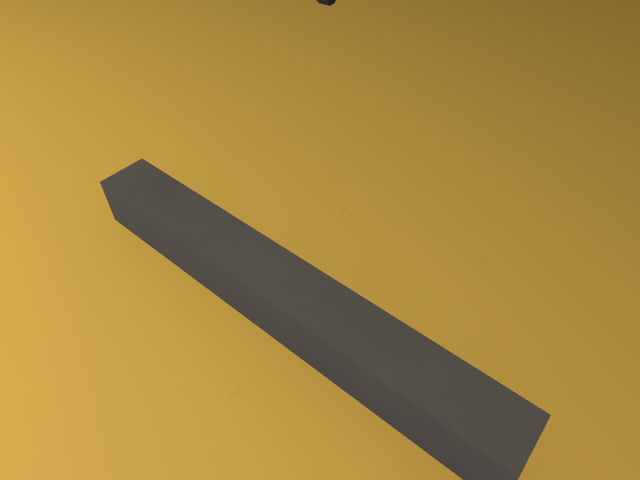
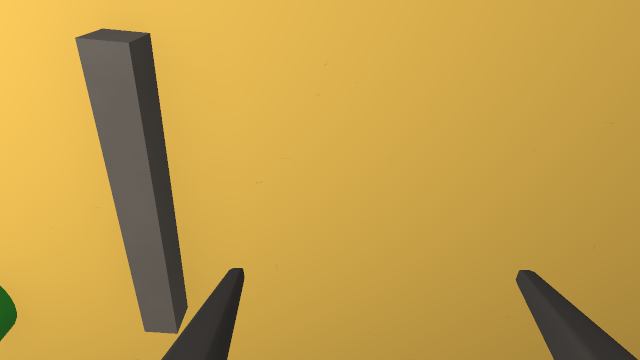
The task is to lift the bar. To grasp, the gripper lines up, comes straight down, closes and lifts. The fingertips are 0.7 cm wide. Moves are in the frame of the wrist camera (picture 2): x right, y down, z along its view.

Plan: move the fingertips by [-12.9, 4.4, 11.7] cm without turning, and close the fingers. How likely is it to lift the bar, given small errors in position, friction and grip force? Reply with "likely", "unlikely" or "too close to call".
likely
